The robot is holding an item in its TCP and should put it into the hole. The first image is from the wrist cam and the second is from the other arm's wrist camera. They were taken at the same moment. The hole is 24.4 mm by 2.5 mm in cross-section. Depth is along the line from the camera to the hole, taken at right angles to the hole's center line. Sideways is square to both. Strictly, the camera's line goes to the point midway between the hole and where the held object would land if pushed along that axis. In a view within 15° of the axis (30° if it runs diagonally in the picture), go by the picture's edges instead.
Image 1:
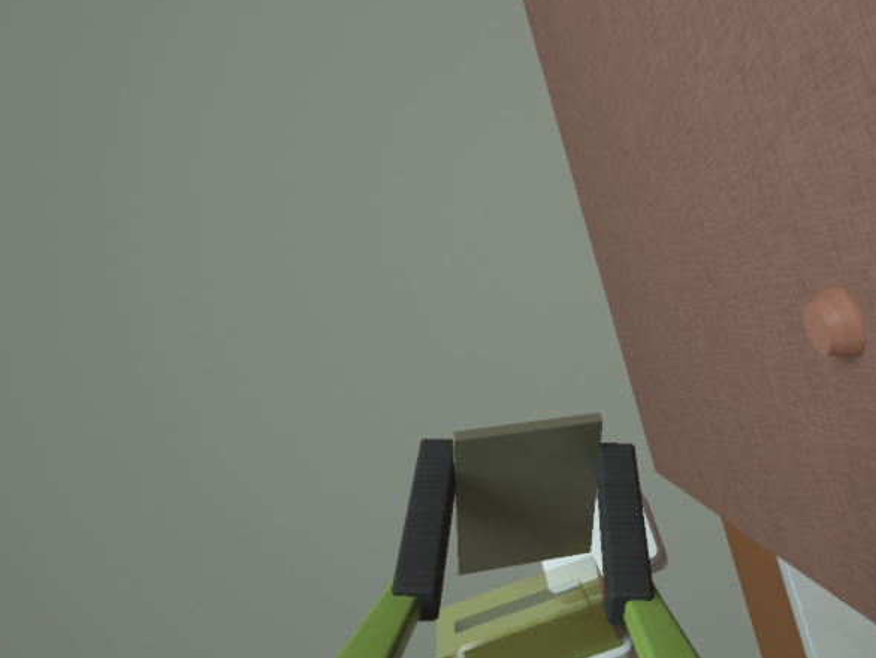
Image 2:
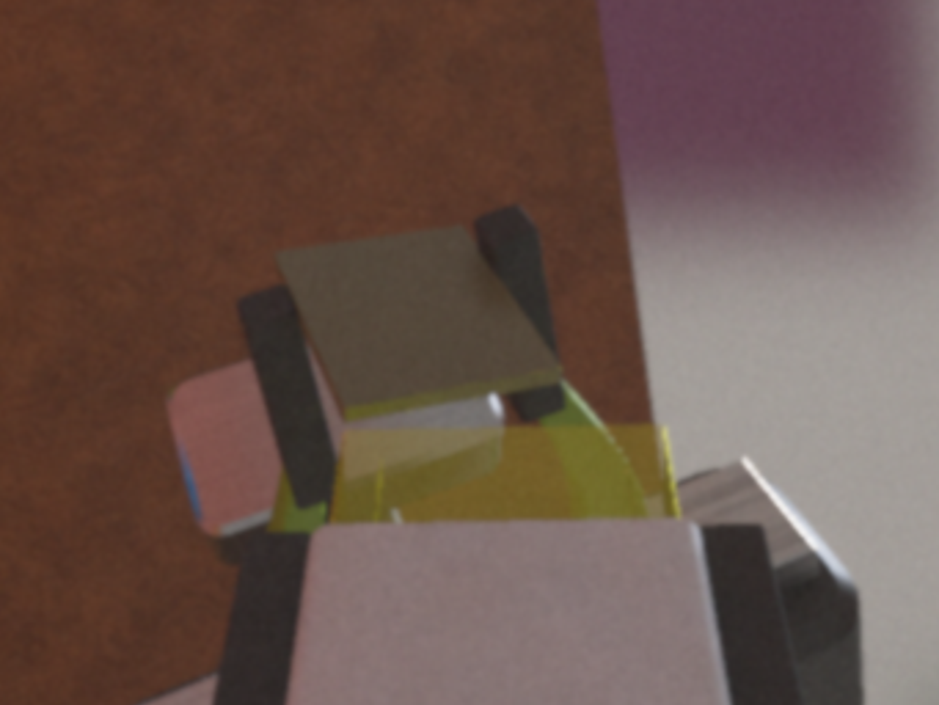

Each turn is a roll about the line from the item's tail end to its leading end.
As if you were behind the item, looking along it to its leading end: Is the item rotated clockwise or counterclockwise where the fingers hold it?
Counterclockwise
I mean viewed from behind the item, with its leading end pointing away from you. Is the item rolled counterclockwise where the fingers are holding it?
Yes
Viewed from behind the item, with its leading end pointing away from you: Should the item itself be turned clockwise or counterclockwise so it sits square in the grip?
Clockwise
